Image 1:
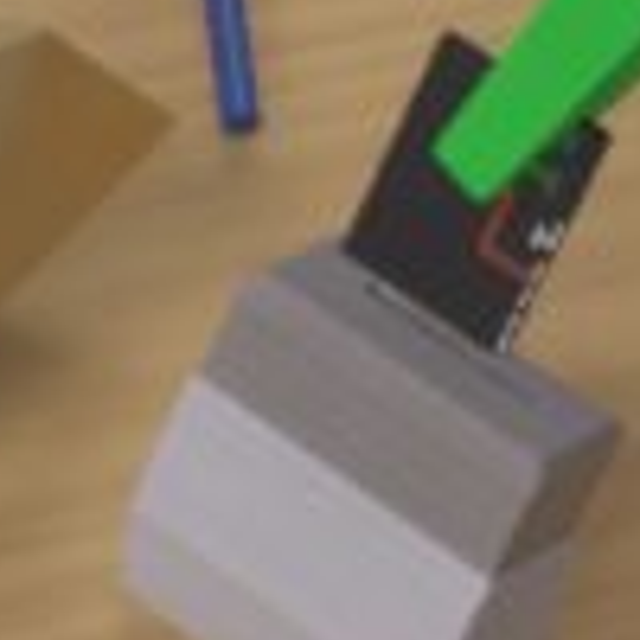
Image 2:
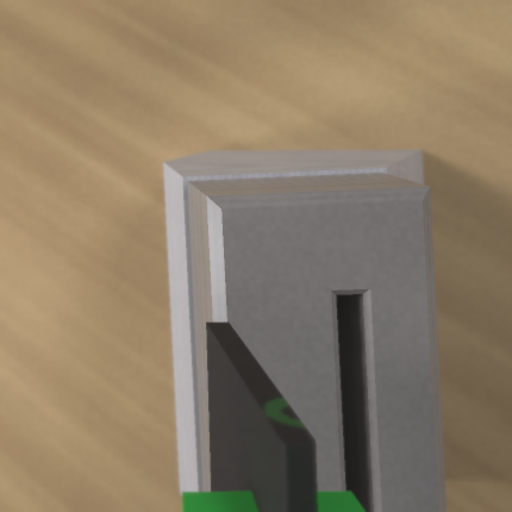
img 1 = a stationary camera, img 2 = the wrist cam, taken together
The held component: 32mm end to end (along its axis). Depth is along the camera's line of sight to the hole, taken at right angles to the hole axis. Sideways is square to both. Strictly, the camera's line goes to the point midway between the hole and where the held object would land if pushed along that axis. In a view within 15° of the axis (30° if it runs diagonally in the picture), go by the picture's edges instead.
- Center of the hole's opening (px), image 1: (453, 341)
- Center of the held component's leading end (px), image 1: (421, 303)
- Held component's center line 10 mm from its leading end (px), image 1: (454, 235)
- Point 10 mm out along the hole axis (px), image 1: (486, 275)
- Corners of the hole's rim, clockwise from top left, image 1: (367, 289), (378, 284), (539, 394), (529, 399)
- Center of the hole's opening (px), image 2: (357, 415)
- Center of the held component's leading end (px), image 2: (220, 450)
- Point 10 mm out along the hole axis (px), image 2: (389, 452)
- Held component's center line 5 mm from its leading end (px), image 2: (230, 470)
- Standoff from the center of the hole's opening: 0.98 cm
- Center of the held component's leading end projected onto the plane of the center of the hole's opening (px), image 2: (204, 415)
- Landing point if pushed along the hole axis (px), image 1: (389, 369)
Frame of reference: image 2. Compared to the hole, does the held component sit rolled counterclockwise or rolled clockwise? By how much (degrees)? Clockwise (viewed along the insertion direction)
1 deg clockwise
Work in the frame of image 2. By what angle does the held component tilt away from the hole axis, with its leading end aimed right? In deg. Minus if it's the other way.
0
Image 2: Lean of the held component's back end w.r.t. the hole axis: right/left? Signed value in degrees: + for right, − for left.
0
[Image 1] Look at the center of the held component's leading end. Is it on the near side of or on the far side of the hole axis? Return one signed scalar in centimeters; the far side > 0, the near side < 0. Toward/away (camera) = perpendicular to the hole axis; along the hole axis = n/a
-1.45
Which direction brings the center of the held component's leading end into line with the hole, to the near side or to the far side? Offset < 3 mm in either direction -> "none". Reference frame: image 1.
Far side
